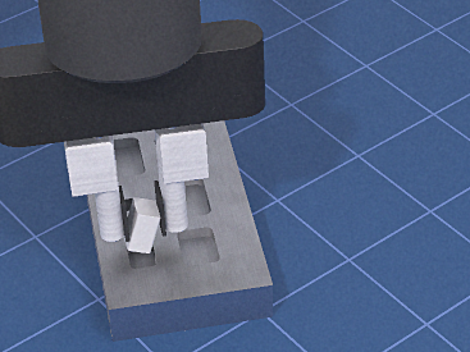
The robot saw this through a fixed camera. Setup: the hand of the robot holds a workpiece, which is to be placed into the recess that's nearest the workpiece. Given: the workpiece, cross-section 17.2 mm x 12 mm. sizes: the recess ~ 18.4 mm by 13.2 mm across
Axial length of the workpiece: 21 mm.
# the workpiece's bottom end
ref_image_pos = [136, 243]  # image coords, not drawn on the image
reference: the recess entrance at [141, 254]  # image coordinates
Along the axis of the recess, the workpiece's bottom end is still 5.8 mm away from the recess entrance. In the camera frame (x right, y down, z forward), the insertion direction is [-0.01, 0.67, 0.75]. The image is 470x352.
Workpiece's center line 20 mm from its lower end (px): [146, 209]
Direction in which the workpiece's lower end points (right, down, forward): [-0.30, 0.80, 0.51]
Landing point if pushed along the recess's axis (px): [137, 251]
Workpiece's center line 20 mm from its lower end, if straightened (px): [133, 214]
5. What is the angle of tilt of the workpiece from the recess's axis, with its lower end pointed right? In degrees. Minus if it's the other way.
-19.2
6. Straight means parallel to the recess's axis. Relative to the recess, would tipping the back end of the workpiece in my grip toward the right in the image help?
No
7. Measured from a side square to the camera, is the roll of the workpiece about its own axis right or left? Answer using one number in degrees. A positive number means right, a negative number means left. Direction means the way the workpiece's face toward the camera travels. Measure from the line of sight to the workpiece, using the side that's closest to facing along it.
17.7
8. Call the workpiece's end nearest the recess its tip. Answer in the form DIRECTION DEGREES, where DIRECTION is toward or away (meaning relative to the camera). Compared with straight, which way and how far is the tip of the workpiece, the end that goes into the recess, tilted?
toward 13.2
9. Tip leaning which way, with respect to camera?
Toward the camera.
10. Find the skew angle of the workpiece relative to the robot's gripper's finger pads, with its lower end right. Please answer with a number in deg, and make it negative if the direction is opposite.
-20.1
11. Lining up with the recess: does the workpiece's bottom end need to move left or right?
Right
